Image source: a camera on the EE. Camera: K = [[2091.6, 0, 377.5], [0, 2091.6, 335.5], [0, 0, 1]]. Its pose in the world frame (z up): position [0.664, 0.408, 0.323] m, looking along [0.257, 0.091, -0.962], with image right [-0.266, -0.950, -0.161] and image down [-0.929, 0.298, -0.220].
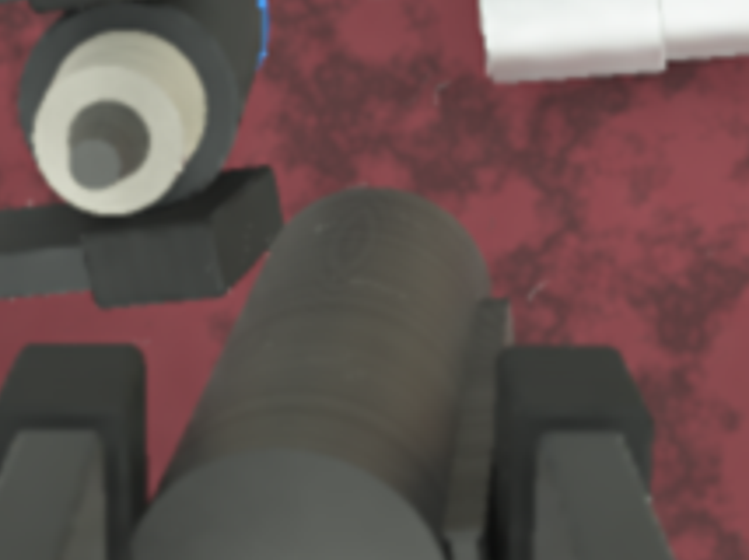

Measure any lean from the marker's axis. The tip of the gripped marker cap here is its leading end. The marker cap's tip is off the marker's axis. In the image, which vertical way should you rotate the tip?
Down

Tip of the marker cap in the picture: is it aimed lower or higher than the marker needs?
higher

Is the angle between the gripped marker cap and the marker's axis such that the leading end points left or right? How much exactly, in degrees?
right, 5°

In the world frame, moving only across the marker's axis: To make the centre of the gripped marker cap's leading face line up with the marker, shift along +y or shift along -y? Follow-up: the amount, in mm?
+y, 21.1 mm

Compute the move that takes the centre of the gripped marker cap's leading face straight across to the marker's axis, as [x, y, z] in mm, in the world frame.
[14.4, 21.1, 8.8]

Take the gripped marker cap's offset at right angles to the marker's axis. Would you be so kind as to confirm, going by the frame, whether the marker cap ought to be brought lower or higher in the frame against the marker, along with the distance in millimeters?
Higher, 9.5 mm
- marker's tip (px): [94, 165]
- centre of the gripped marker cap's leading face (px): [376, 298]
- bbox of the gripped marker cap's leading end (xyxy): [261, 185, 492, 406]
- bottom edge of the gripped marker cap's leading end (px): [376, 406]
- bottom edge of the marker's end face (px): [95, 191]
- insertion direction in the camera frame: [0.00, -0.30, 0.96]
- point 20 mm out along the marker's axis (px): [62, 219]
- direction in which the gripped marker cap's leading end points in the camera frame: [0.09, -0.34, 0.94]
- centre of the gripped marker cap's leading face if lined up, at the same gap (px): [79, 190]
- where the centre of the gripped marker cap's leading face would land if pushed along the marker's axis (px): [376, 267]
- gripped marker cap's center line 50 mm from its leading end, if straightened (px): [376, 516]
